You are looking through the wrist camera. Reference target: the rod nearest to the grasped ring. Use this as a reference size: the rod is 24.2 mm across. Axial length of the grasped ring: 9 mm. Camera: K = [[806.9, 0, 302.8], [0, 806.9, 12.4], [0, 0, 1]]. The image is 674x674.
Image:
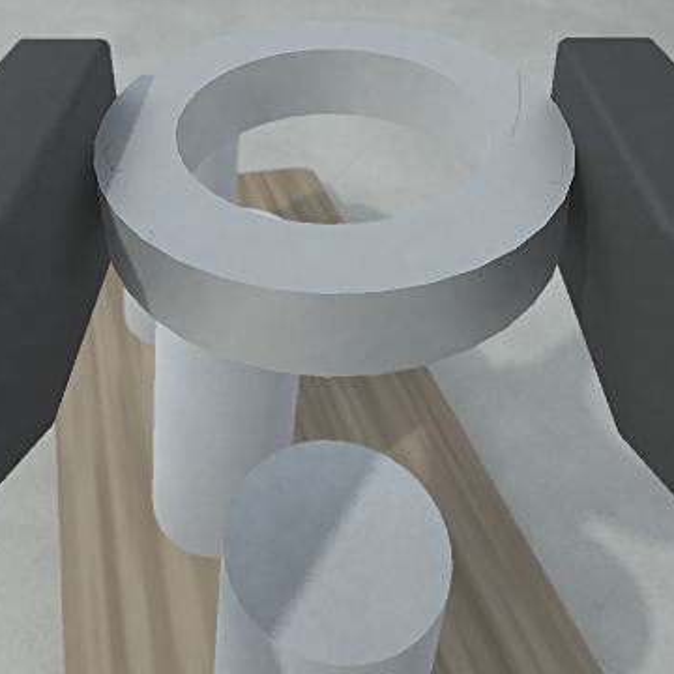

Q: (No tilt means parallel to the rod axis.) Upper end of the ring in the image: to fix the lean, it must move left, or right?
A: right
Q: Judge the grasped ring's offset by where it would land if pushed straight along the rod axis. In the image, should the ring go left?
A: No
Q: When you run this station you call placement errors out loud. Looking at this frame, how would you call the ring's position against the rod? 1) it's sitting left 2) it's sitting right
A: 1
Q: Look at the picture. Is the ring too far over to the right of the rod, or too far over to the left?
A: left
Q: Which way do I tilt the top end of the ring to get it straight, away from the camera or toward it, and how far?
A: Away from the camera, 5 degrees
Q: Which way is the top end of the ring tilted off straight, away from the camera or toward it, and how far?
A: Toward the camera, 5 degrees
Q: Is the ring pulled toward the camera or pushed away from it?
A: pushed
